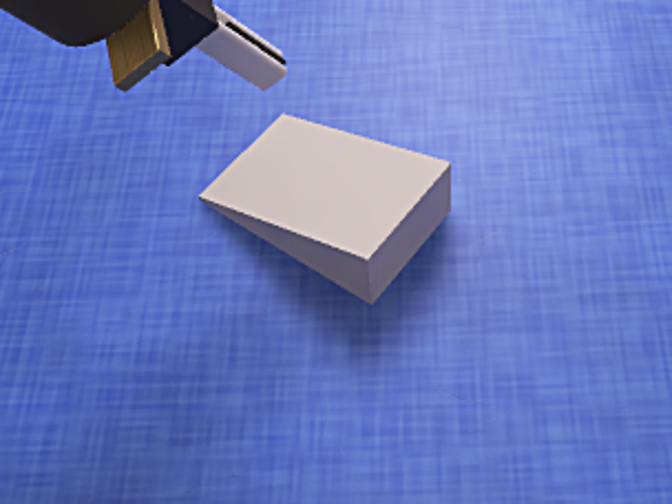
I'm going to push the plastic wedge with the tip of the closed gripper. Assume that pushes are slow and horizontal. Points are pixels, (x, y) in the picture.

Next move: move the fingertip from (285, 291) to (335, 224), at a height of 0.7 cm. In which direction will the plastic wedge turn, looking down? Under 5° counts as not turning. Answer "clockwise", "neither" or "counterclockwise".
neither

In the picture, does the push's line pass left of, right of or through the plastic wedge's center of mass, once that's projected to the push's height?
Through it

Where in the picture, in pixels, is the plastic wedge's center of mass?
(346, 203)
